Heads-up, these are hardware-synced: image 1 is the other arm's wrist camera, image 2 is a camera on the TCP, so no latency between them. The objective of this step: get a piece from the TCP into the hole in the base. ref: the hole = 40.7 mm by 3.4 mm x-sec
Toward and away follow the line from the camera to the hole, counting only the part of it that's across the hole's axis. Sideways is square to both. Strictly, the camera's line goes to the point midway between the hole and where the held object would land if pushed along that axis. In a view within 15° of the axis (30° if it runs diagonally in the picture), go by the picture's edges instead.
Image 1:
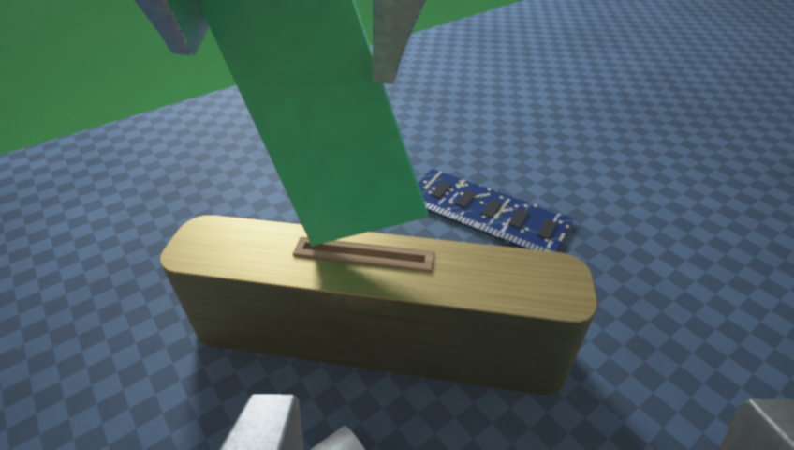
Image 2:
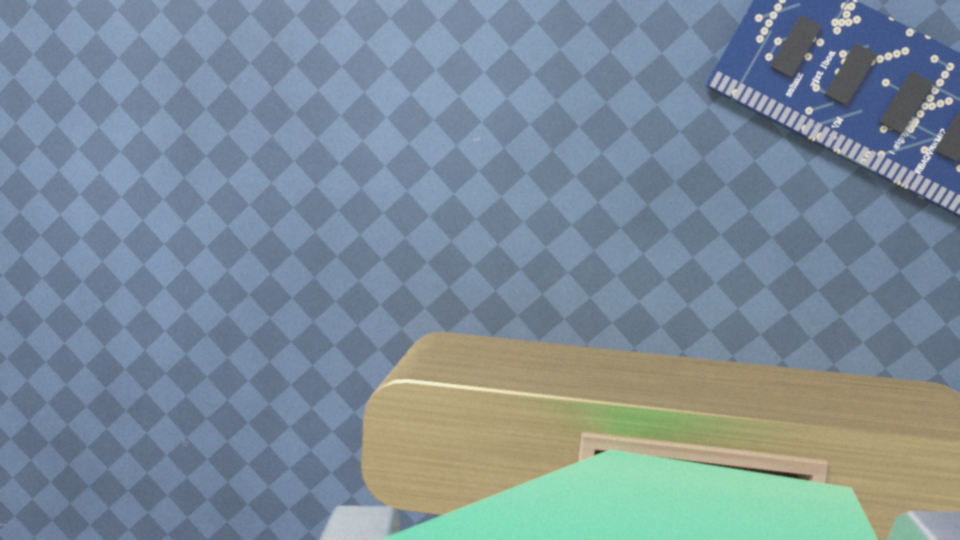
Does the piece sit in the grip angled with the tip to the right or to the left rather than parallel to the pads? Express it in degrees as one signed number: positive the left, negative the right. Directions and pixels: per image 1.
-27

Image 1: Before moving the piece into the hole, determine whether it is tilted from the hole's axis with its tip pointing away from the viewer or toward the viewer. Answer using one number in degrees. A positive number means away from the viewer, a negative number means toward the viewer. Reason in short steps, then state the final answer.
If it were straight, the piece would be seen about 47° from end-on
It's seen about 68° from end-on
Its rear end leans 68 - 47 = 21° away from the viewer, so its tip points toward the viewer
=> -21

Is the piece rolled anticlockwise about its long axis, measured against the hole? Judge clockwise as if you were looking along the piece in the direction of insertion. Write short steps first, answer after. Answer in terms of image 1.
Across its tip, its midline runs from (312, 244) to (428, 215)
Matched to the hole, that would run from (314, 242) to (427, 217)
So it's rolled about 3° anticlockwise
=> yes

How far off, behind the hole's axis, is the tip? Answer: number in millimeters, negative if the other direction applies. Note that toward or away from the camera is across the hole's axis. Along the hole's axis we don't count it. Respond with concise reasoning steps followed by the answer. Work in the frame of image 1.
Image 1: tip at (368, 230), hole at (363, 252)
Image 2: tip at (721, 475), hole at (700, 470)
Let g be the gap along the axis, d the offset away from image 1's camera, and s the offset to the right in image 1
s ≈ 2.2 mm
In image 1 it looks 6.8 mm out along the axis: 0.7 g + 0.71 d - 0.01 s = 6.8
In image 2 it looks 2.1 mm out along the axis: 0.46 g - 0.84 d + 0.27 s = 2.1
Solving: g = 7.4 mm, d = 2.3 mm
=> 2.3

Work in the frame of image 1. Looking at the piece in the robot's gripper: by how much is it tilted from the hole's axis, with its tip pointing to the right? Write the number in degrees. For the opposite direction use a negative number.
17
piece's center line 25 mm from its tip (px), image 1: (339, 159)
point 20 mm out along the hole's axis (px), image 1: (359, 205)
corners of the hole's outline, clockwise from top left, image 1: (305, 241), (425, 255), (424, 262), (302, 248)
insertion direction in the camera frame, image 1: [0.01, 0.75, 0.66]
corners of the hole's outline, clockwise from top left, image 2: (594, 449), (813, 475), (810, 491), (592, 465)
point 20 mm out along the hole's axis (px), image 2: (730, 525)
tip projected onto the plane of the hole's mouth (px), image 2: (710, 457)
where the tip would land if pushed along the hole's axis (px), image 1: (369, 246)
